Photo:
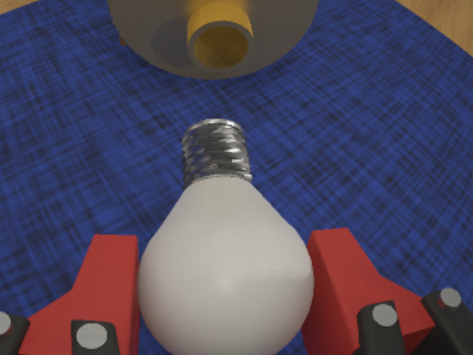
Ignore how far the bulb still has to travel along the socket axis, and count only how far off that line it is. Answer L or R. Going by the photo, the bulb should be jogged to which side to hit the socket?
R
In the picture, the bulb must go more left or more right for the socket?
More right
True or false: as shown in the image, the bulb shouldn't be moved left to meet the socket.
True
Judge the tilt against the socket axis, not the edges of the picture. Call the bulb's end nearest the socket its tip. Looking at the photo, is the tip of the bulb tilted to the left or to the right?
To the left.
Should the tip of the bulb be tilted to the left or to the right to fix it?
The tip should be tilted to the right.
